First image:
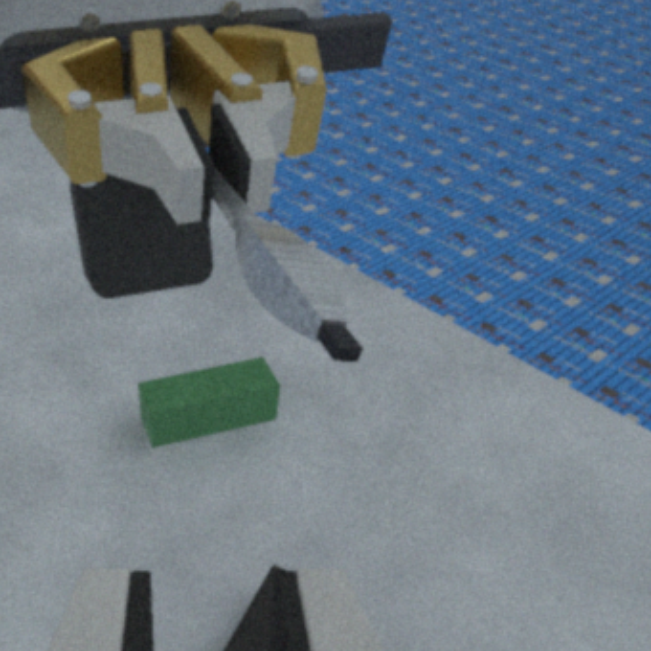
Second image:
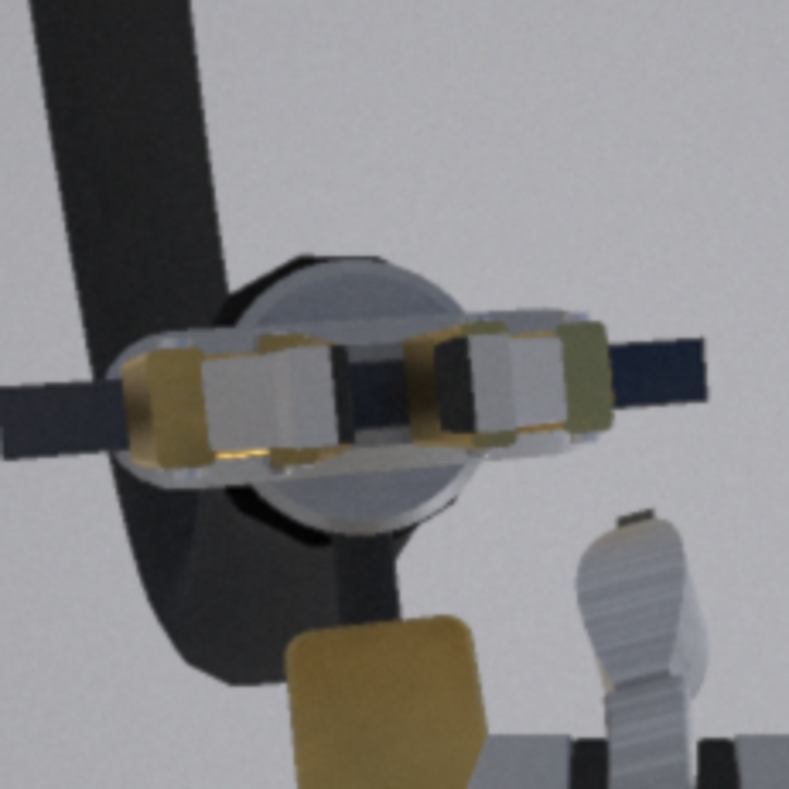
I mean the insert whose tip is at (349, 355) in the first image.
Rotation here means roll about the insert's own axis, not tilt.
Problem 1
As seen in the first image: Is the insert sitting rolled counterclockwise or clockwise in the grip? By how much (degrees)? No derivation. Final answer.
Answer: 15.6° clockwise
